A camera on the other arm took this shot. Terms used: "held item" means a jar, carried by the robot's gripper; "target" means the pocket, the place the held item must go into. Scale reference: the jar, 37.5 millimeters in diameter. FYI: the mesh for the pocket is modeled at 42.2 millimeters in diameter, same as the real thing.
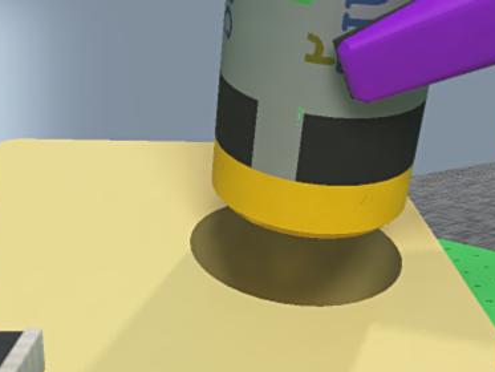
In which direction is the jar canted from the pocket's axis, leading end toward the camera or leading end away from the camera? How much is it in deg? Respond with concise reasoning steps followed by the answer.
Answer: Leading end at (307, 196)
30 mm back along its center line: (328, 43)
If it were straight, that would be at (328, 43)
The difference has a component of 0.0 px away from the camera
At about 1.77 px/mm, that's 0.0 / 1.77 = 0.0 mm
Its rear end leans asin(0.0 / 30) = 0° that way
Final answer: 0 degrees
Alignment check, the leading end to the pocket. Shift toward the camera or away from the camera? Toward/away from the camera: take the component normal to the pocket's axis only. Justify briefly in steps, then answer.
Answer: Leading end at (307, 196), pocket at (296, 248)
Gap along the axis ≈ 10.7 mm
Pushed straight in, it lands at (300, 244)
Its miss has a component of 4.4 px away from the camera
Scale that way ≈ 2.44 px/mm
Offset = 4.4 / 2.44 = 1.8 mm
Final answer: toward
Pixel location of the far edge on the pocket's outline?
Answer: (303, 201)
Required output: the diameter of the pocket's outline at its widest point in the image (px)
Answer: 214
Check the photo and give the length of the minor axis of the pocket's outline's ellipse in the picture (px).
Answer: 103
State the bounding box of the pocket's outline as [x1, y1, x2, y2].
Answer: [189, 199, 401, 306]
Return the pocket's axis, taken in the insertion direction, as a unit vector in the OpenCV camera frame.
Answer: [-0.10, 0.83, 0.55]
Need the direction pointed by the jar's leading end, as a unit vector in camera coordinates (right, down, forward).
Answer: [-0.10, 0.83, 0.55]
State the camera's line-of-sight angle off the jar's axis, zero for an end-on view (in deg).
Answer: 64
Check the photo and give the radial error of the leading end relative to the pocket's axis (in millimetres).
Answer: 2.0
